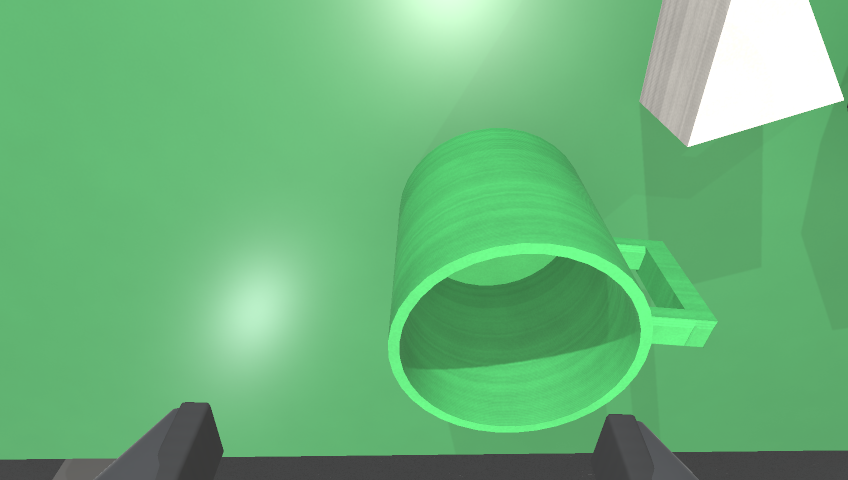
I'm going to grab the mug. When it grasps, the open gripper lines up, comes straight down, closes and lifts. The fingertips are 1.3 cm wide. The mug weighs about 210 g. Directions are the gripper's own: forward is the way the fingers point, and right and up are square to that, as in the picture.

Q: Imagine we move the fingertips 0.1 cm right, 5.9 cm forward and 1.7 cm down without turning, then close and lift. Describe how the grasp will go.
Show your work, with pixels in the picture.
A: Open fingertips: [294, 300] and [536, 307]
Their height above the table: 7.1 cm
Way in: clear.
The fingers overlap it by 1.1 cm from their tips.
Width at the pads: 0.6 cm
Once gripped, the pads press on it about 10° from head-on.
Weight: about 210 g
Center of mass: [515, 261], 4.4 cm horizontally from the middle of where it's gripped
The pads can hold that.
Answer: It's held firmly, and lifts cleanly.

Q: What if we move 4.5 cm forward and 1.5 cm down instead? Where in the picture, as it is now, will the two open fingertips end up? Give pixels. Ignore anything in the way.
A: [280, 325] and [542, 333]

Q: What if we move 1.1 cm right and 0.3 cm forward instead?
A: [276, 415] and [644, 425]

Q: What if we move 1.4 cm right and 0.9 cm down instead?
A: [292, 456] and [652, 466]
